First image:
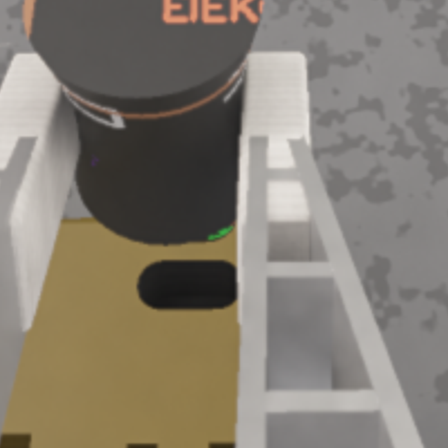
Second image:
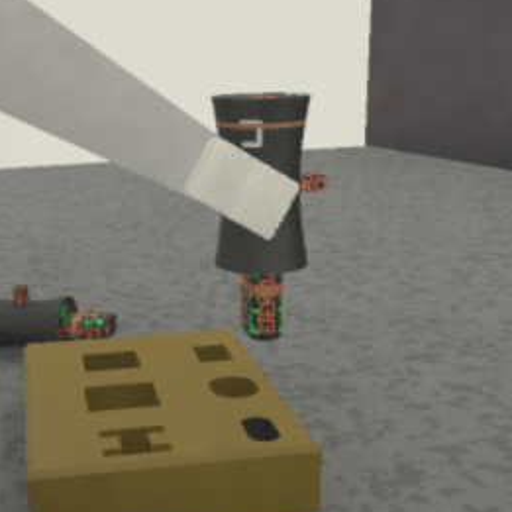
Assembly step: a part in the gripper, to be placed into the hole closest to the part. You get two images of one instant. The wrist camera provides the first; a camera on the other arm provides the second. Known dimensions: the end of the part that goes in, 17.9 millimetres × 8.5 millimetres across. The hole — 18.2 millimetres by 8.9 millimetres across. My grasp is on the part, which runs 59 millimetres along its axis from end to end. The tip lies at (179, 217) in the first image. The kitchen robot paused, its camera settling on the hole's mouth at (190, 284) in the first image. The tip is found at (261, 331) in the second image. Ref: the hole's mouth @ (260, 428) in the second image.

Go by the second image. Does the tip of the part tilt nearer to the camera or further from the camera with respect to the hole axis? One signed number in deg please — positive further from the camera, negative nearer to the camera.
0

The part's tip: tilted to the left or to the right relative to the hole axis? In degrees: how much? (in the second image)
0°

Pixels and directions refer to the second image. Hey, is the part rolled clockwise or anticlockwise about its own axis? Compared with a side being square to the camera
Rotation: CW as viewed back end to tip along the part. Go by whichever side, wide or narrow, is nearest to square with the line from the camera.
Anticlockwise
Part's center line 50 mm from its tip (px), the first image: (150, 45)
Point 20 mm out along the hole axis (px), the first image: (182, 238)
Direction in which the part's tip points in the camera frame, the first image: [-0.03, 0.57, 0.82]
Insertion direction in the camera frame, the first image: [-0.03, 0.57, 0.82]
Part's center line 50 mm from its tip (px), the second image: (260, 134)
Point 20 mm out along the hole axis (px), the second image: (260, 360)
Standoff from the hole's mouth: 27.9 mm
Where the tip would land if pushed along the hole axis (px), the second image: (260, 428)
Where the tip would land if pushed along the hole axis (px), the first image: (190, 283)
